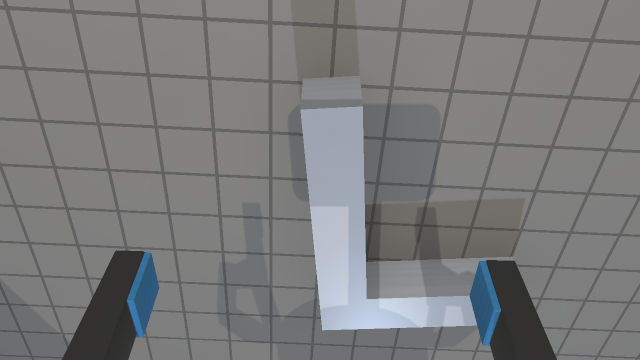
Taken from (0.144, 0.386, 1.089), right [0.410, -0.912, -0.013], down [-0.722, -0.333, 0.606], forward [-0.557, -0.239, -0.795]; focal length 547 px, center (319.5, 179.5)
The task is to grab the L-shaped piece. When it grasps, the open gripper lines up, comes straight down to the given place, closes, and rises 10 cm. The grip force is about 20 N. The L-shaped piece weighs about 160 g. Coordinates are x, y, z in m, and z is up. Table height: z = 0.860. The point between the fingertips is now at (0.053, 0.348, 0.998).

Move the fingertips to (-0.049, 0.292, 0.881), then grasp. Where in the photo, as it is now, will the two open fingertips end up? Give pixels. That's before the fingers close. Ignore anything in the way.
(266, 259) and (408, 263)

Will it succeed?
Yes

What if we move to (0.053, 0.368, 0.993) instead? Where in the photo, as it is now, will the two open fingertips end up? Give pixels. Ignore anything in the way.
(77, 231) and (398, 239)

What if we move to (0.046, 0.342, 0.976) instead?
(188, 233) and (460, 240)
